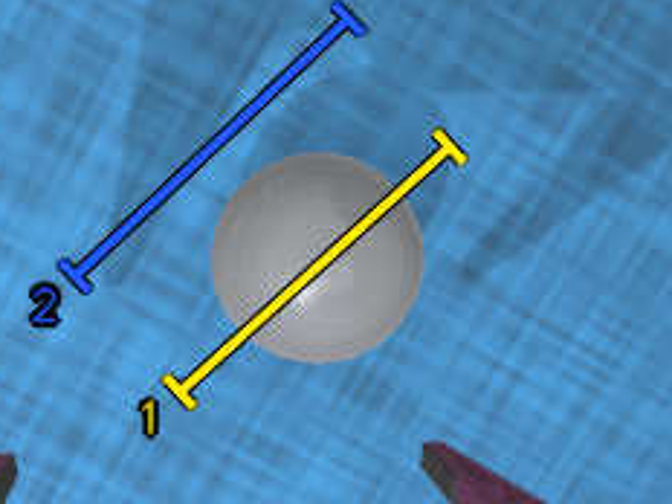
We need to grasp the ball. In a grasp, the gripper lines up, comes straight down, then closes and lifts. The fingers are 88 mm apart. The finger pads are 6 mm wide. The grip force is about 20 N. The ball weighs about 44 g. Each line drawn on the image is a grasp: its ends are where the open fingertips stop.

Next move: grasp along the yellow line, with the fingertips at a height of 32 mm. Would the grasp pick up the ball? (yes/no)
yes
